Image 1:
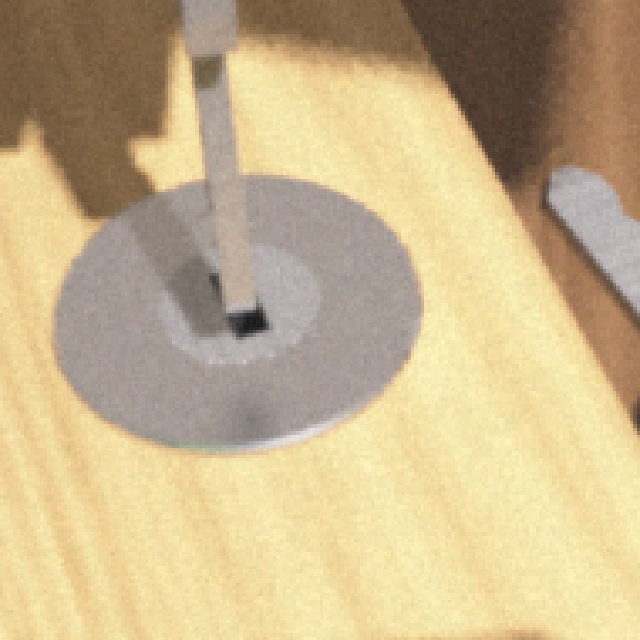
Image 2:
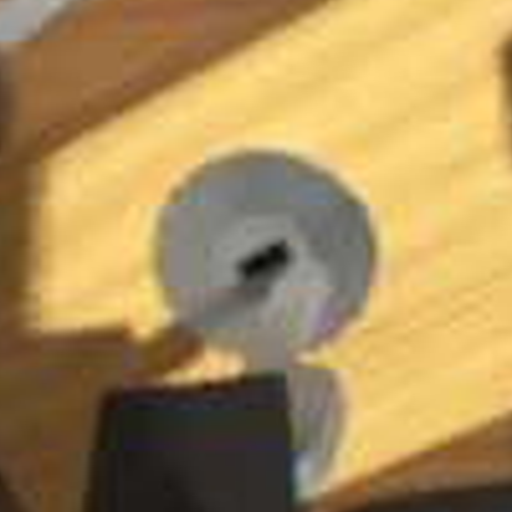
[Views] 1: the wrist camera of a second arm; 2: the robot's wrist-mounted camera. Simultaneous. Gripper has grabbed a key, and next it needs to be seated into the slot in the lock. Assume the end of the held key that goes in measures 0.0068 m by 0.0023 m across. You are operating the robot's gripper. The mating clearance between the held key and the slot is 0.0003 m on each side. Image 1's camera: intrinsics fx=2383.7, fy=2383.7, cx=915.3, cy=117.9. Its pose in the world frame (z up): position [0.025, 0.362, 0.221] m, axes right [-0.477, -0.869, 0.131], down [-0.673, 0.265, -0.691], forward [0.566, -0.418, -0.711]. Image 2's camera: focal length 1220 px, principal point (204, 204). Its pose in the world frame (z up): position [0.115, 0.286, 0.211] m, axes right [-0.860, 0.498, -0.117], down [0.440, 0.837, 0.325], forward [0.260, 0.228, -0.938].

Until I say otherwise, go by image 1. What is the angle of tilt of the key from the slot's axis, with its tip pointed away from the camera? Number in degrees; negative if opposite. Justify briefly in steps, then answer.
If it were straight, the key would be seen about 40° from end-on
It's seen about 49° from end-on
Its back end leans 49 - 40 = 9° away from the camera, so its tip points towards the camera
Answer: -9

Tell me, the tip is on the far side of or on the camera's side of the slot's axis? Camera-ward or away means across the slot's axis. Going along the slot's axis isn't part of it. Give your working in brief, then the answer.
Image 1: tip at (238, 303), slot at (240, 302)
Image 2: tip at (307, 271), slot at (263, 260)
Let g be the gap along the axis, d the offset away from image 1's camera, and s the offset to the right in image 1
s ≈ -0.1 mm
In image 1 it looks 0.0 mm out along the axis: 0.64 g + 0.77 d = 0.0
In image 2 it looks 5.6 mm across the axis (right is positive): -0.9 d - 0.44 s = 5.6
Solving: g = 7.4 mm, d = -6.2 mm
Answer: Camera's side
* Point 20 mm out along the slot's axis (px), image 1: (221, 137)
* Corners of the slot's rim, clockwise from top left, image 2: (233, 263), (283, 238), (294, 257), (244, 281)
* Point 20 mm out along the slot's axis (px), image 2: (251, 324)
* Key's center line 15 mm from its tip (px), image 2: (281, 327)
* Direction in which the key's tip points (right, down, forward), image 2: [0.27, -0.37, 0.89]
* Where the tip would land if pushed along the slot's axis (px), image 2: (309, 250)
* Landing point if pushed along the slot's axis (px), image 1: (245, 360)

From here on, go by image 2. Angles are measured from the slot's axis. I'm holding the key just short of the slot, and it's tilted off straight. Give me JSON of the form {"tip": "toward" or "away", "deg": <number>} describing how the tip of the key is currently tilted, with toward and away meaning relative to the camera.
{"tip": "toward", "deg": 4}

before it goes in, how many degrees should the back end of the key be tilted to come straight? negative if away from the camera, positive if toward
+4°
